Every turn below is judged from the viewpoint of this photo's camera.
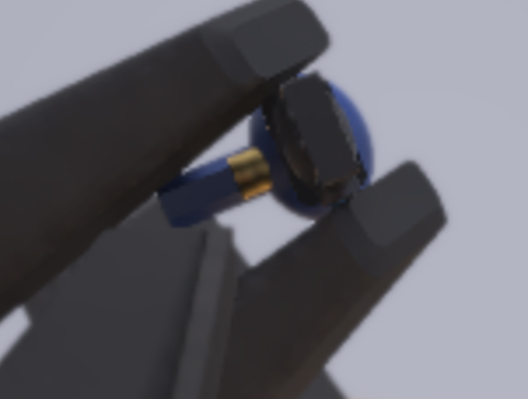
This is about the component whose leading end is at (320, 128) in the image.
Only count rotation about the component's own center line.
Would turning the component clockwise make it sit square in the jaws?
No

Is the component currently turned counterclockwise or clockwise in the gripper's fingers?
Clockwise

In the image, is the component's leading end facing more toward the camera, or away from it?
Toward
